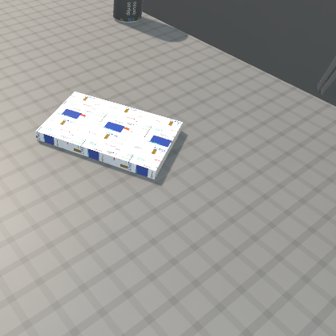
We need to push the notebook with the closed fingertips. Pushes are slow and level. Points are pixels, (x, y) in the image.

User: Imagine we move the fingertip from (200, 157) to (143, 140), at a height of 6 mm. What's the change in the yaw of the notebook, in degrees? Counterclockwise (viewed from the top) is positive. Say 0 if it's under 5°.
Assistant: 0
